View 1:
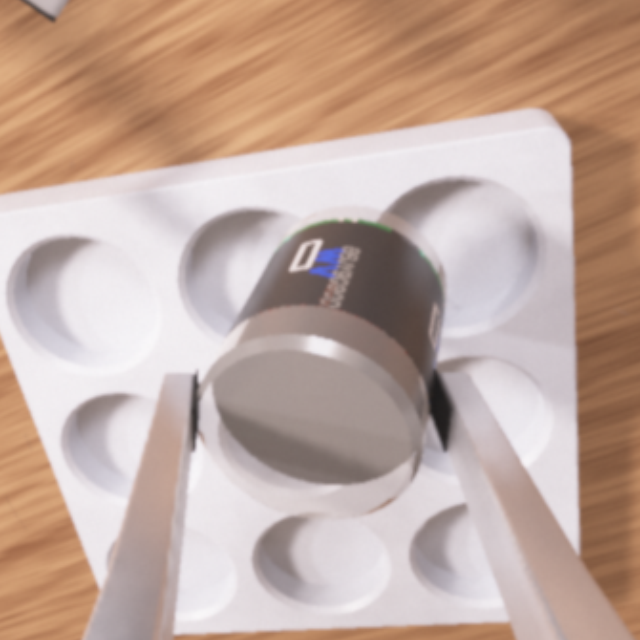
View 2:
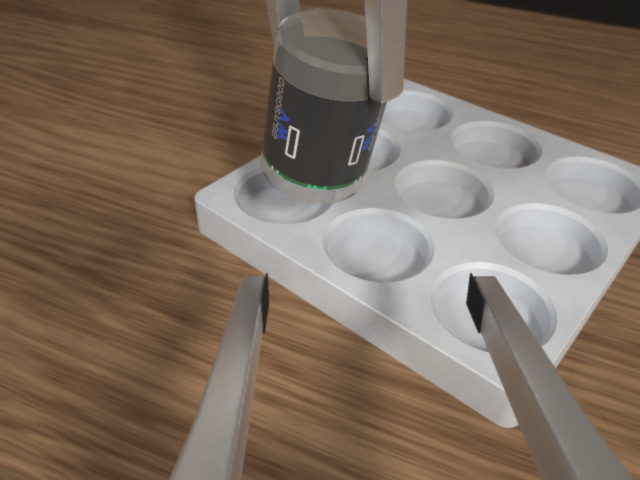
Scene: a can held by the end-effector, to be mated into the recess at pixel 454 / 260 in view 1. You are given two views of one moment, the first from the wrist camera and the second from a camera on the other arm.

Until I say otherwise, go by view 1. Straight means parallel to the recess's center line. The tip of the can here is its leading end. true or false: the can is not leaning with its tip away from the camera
true
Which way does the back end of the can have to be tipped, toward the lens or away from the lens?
Toward the lens
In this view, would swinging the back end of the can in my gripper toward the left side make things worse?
Yes
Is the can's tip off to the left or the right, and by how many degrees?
The right, 9°
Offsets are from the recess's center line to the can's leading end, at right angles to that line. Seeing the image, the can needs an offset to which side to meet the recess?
The right
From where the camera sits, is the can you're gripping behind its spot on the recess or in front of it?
In front
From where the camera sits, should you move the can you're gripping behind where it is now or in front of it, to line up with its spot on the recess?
Behind
